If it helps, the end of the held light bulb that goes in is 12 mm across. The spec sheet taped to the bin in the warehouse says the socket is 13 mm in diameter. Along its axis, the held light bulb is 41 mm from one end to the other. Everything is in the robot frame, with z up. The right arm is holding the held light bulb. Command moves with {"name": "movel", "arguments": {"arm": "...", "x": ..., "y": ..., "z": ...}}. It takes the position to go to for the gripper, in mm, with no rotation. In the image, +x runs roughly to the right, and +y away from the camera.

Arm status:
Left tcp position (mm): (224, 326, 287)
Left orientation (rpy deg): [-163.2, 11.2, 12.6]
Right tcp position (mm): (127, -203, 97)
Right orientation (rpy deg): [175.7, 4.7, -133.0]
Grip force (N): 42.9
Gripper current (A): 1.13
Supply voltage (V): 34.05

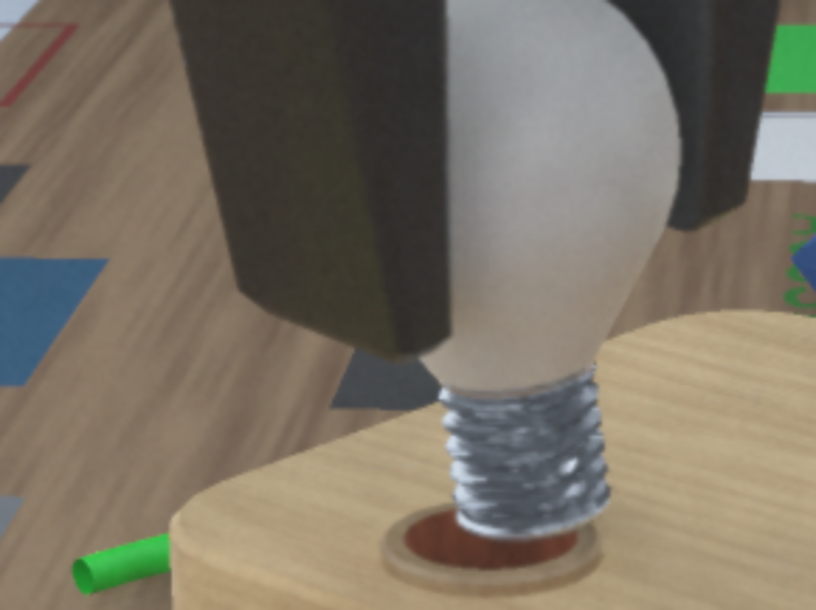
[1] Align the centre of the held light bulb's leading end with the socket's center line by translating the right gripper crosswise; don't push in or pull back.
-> {"name": "movel", "arguments": {"arm": "right", "x": 124, "y": -206, "z": 97}}
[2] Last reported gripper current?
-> 1.13 A
